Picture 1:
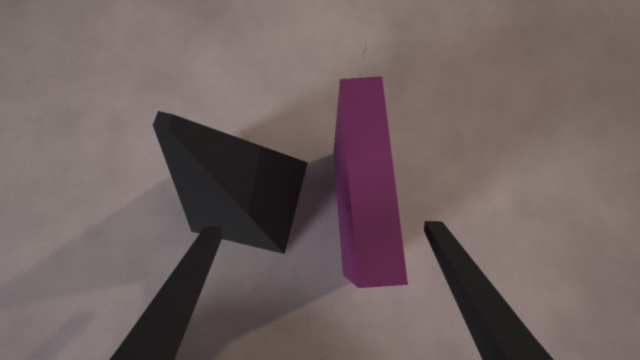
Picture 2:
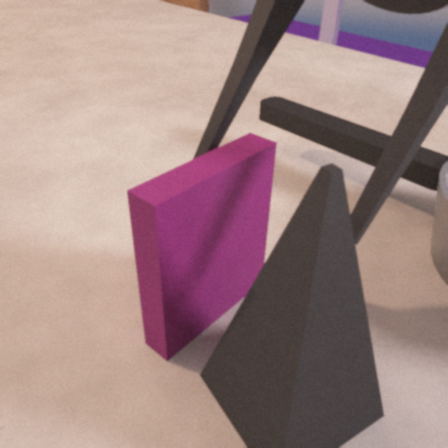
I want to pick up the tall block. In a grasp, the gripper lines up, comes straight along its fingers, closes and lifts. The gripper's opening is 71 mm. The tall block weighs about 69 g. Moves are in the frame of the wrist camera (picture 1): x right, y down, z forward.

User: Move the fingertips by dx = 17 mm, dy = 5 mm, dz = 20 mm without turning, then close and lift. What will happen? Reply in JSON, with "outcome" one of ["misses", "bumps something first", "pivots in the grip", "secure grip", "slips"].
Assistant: {"outcome": "secure grip"}
